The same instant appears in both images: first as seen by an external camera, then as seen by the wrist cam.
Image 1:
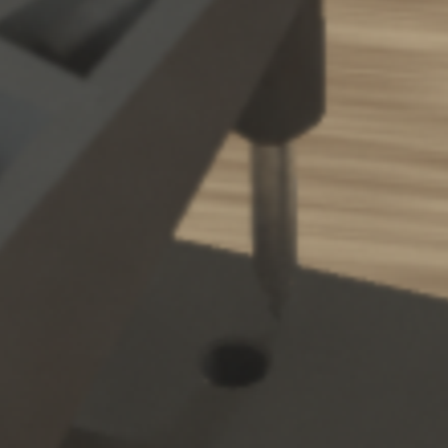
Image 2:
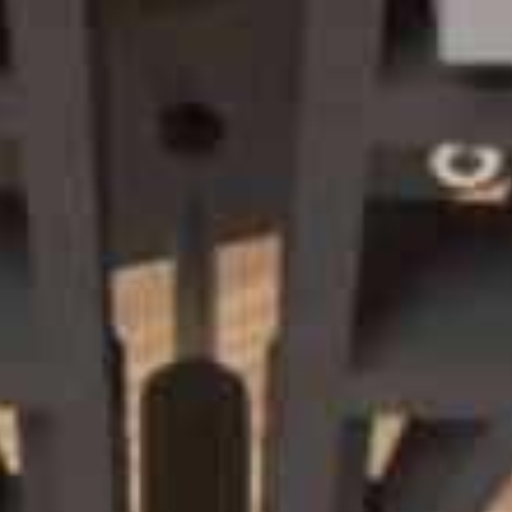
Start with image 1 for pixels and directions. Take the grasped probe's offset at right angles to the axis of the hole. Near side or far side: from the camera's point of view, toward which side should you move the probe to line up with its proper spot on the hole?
Near side
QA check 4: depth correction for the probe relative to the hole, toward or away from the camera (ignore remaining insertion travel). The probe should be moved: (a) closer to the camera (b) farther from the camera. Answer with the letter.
a
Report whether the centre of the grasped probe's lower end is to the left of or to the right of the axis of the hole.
Right
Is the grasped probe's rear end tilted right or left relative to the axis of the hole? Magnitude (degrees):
Left, 0.7°
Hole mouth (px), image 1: x=234, y=361
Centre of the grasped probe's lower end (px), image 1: x=276, y=318
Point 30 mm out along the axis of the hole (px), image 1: x=226, y=51
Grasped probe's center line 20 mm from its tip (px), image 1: x=270, y=111
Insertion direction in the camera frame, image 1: [0.00, 0.83, 0.55]
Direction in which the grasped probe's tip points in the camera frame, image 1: [0.02, 0.85, 0.53]
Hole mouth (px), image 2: x=191, y=132
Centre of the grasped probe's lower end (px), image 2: x=195, y=190
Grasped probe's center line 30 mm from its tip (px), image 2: x=195, y=499
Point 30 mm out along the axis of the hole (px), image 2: x=178, y=441
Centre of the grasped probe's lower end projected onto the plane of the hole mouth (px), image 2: x=195, y=183
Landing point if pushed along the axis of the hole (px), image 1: x=277, y=324
